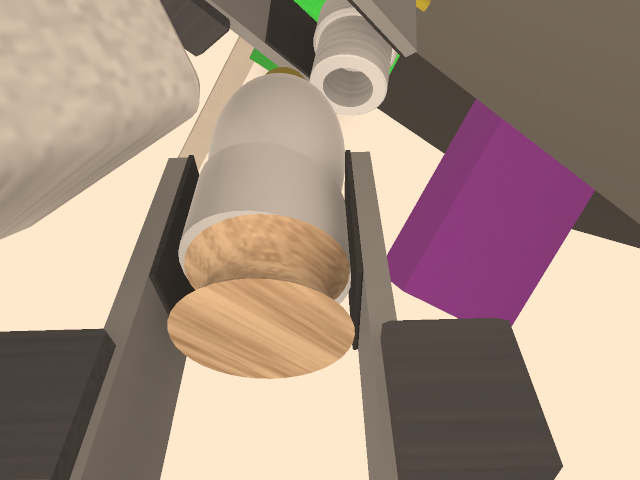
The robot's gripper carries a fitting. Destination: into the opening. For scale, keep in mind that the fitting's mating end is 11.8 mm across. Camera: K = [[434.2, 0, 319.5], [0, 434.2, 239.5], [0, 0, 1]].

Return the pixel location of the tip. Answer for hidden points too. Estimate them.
(284, 89)
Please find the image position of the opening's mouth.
(347, 88)
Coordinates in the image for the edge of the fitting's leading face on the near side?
(287, 67)
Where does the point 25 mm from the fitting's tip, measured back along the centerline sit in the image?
(279, 148)
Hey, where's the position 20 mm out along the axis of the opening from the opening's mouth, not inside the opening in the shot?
(336, 152)
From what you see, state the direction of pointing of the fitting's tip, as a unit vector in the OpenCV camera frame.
[-0.01, -0.72, 0.69]
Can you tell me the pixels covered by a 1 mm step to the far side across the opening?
3.2
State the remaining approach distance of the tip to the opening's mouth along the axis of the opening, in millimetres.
2.8 mm
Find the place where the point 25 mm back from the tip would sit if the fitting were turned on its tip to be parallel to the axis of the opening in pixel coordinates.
(261, 172)
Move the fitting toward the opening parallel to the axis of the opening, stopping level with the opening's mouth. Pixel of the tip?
(286, 81)
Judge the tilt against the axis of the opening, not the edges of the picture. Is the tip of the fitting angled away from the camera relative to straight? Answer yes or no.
yes
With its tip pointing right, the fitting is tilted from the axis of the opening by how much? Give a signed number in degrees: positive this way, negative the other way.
-7
